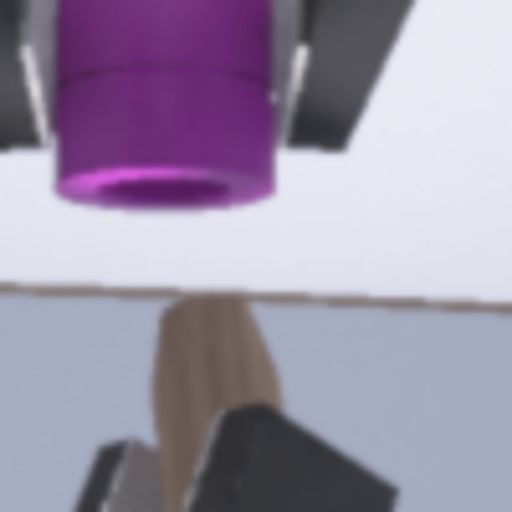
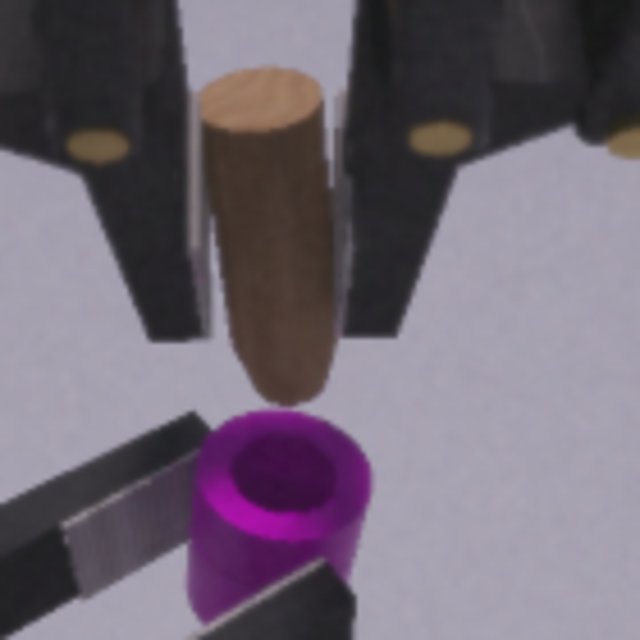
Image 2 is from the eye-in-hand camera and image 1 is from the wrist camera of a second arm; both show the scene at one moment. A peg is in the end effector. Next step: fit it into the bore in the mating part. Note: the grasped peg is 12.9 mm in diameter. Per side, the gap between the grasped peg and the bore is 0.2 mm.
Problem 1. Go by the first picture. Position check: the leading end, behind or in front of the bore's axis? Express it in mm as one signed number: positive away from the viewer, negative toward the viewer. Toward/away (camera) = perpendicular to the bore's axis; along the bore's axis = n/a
2.0
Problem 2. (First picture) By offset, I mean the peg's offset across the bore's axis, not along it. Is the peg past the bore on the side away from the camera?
Yes
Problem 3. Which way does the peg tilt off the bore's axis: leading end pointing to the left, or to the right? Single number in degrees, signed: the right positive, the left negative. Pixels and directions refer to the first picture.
-7
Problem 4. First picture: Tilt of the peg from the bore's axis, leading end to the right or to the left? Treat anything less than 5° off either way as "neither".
Left
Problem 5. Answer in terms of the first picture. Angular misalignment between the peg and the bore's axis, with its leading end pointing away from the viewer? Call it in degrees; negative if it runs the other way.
9
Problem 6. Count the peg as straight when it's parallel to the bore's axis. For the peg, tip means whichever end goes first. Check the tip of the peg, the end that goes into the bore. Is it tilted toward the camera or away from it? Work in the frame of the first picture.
Away from it
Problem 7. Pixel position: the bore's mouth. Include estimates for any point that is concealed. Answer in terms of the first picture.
(164, 192)
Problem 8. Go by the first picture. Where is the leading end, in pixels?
(204, 308)
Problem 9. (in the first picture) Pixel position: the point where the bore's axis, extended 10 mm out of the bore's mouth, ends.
(164, 291)
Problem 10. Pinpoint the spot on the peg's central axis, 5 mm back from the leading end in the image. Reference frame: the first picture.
(211, 356)
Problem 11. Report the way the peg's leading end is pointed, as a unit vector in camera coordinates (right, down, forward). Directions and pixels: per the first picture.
[-0.12, -0.97, 0.19]
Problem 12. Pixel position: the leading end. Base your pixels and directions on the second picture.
(290, 380)
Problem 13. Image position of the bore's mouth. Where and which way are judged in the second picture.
(285, 471)
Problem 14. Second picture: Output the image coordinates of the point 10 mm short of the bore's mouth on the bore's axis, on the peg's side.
(295, 415)
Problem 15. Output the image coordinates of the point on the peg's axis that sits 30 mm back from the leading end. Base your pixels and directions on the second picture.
(267, 174)
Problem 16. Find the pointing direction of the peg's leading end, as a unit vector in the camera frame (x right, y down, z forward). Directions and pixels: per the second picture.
[0.08, 0.59, 0.80]
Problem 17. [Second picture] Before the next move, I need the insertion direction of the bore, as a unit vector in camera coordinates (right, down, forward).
[-0.12, 0.59, 0.80]
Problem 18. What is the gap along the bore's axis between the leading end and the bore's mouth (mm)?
11.4 mm
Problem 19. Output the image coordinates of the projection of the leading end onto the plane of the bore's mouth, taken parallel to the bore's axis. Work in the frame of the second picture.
(279, 445)
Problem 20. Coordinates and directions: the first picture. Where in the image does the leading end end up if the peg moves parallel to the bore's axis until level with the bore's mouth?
(204, 196)
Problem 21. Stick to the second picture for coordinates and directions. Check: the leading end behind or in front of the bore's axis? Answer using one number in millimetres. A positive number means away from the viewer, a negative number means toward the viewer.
4.3
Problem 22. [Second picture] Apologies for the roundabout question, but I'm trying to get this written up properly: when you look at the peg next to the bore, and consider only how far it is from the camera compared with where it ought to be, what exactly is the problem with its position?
It's too far from the camera
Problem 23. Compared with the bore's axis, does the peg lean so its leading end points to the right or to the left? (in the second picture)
Right
